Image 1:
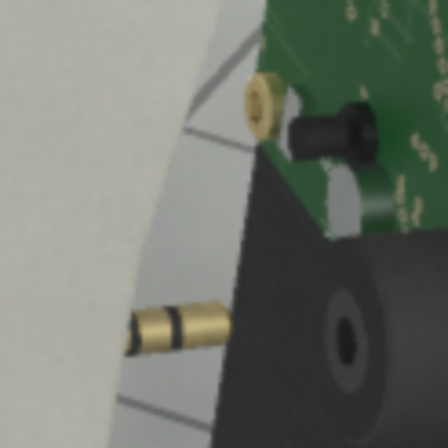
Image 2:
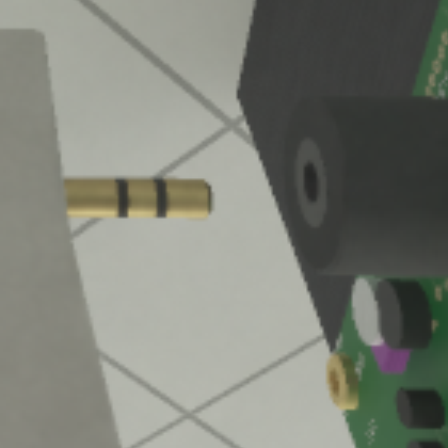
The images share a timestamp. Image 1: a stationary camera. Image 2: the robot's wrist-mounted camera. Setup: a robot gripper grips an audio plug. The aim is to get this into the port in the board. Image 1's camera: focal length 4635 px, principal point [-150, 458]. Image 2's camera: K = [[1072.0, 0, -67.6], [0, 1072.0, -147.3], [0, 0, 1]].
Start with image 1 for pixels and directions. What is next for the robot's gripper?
Shift the audio plug 0.23 cm toward the bottom of the picture and 0.12 cm away from the viewer. Then push it straight in.
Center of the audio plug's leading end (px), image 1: [226, 322]
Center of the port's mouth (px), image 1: [346, 341]
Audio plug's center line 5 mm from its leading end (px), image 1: [165, 329]
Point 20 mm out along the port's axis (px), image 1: [103, 364]
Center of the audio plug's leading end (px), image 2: [209, 198]
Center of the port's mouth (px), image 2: [311, 182]
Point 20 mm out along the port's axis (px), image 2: [99, 177]
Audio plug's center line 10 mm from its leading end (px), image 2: [100, 197]
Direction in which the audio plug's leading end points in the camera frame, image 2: [1.00, 0.01, -0.02]
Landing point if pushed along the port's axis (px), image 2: [320, 200]
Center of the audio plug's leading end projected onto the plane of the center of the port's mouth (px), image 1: [349, 310]

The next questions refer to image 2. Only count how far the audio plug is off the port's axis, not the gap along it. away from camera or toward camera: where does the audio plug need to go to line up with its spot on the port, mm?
away from camera, 2.0 mm

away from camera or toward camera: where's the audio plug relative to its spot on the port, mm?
toward camera, 2.0 mm
